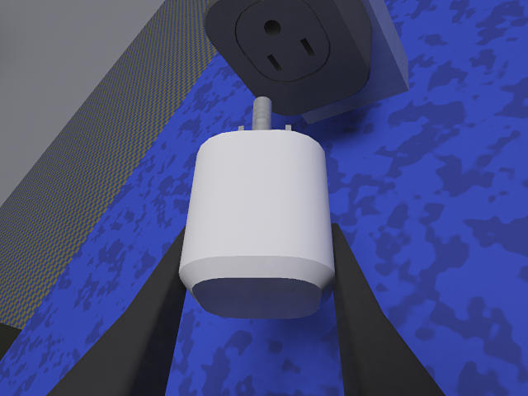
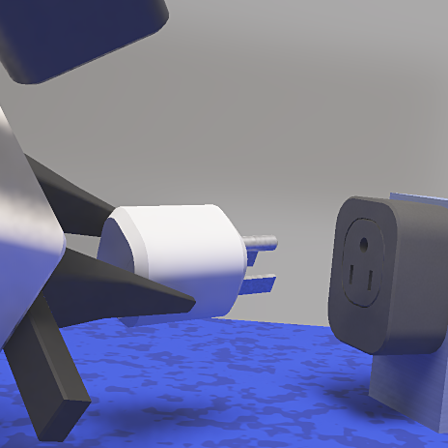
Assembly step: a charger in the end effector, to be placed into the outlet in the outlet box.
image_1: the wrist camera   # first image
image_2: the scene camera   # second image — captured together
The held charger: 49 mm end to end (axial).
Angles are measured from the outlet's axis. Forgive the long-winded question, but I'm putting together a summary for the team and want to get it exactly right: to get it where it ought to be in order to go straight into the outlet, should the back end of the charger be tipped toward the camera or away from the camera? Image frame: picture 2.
Away

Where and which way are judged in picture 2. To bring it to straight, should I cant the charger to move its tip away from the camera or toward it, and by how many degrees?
Tip toward the camera, 7°

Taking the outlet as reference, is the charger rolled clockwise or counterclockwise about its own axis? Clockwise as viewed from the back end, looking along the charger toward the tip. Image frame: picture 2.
Clockwise

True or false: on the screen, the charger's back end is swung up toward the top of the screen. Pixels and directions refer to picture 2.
False

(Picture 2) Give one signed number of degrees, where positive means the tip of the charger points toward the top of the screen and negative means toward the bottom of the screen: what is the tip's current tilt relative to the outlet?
6

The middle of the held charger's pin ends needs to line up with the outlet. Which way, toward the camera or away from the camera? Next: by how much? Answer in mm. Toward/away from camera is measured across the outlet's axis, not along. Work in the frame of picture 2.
Away, 0.8 mm

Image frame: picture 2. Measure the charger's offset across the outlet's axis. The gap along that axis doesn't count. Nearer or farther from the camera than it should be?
nearer

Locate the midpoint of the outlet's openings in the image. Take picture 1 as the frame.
(282, 43)

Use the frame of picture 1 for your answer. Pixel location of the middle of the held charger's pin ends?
(264, 119)

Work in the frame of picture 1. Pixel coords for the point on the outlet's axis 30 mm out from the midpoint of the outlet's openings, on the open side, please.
(265, 109)

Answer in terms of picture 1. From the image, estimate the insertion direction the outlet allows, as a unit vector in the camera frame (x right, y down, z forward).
[0.18, -0.83, 0.53]

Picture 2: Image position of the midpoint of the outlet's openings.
(362, 262)

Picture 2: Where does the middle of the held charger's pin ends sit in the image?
(268, 257)

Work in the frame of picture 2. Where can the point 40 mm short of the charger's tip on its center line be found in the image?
(146, 265)

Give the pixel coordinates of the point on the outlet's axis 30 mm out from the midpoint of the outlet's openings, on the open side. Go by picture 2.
(280, 259)

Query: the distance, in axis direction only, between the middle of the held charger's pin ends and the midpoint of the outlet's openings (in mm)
34.5 mm

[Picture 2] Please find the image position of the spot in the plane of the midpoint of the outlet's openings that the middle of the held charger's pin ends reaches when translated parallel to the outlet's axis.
(363, 261)

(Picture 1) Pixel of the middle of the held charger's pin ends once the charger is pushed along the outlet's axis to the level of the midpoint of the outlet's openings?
(283, 40)

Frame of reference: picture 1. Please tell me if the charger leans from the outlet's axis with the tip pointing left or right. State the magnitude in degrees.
Left, 9 degrees

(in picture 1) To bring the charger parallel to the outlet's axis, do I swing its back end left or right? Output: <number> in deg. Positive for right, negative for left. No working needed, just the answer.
-9

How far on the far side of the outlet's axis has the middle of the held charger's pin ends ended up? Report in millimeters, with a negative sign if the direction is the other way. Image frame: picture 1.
-0.9

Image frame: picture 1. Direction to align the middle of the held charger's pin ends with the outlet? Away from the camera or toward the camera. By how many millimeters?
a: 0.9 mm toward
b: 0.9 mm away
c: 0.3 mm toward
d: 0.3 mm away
b
